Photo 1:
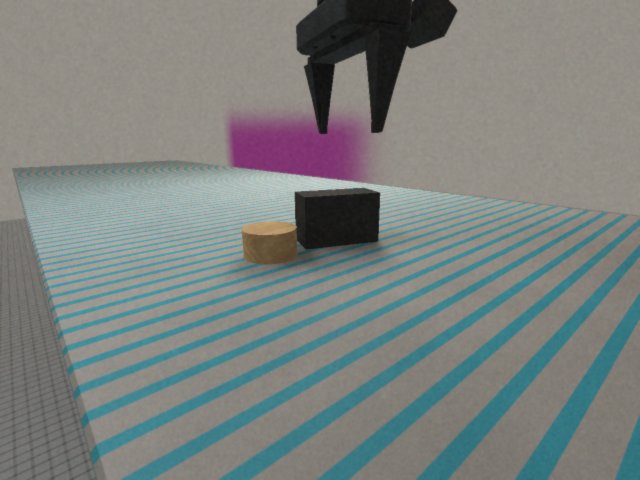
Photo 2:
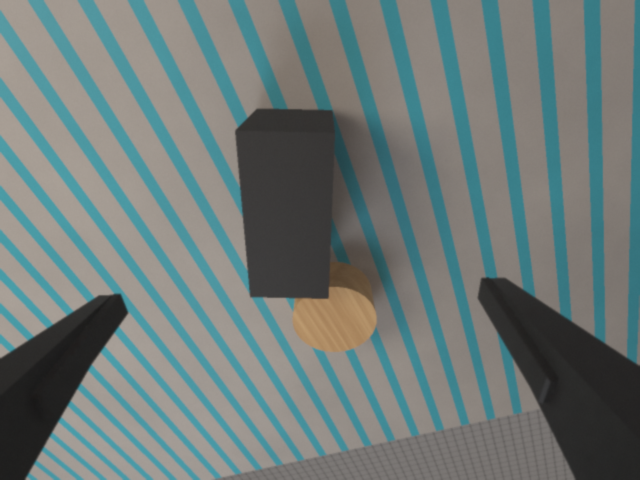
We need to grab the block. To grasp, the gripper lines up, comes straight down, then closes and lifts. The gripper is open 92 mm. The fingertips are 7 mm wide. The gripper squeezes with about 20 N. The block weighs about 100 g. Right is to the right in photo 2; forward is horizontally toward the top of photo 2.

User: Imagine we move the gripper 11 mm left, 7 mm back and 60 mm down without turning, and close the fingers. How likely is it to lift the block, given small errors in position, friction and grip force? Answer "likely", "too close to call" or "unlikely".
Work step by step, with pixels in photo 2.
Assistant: Open fingertips: (171, 223) and (392, 212)
Their height above the table: 38 mm
Way in: clear.
The fingers overlap it by 9 mm from their tips.
Width at the pads: 34 mm
Once gripped, the pads press on it about 5° from head-on.
Weight: about 100 g
Center of mass: (292, 201), 1 mm horizontally from the middle of where it's gripped
The pads can hold that.
Answer: likely

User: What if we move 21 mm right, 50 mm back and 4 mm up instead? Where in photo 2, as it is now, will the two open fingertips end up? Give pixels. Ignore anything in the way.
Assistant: (224, 434) and (516, 425)

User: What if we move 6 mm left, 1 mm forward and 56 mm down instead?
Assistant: (176, 212) and (409, 200)
